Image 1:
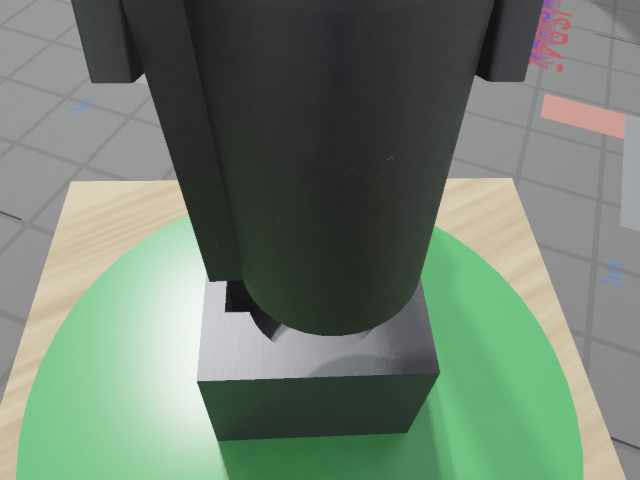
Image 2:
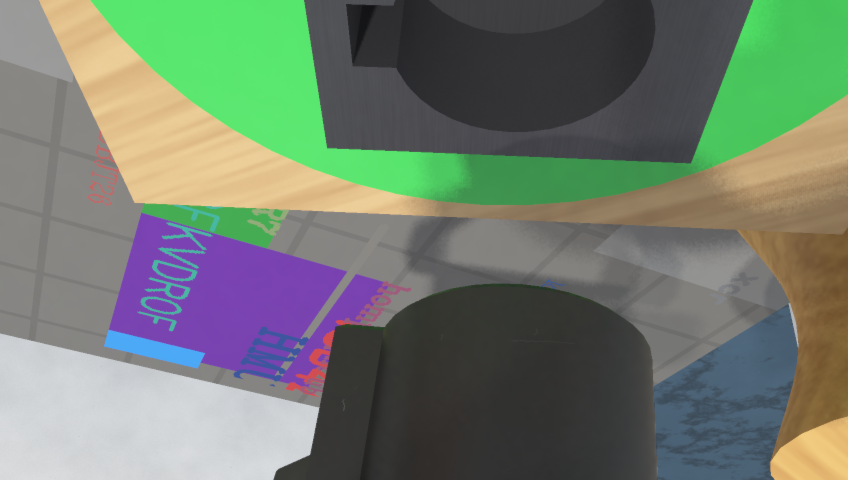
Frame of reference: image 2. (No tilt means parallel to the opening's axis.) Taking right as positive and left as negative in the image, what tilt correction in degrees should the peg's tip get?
-3°
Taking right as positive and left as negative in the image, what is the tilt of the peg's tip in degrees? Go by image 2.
3°
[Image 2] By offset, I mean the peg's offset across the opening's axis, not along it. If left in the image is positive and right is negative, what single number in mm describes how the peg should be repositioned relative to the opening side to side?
-0.8 mm
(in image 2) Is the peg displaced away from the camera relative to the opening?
Yes
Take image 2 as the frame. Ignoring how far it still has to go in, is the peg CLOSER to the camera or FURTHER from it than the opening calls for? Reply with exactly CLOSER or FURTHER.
FURTHER
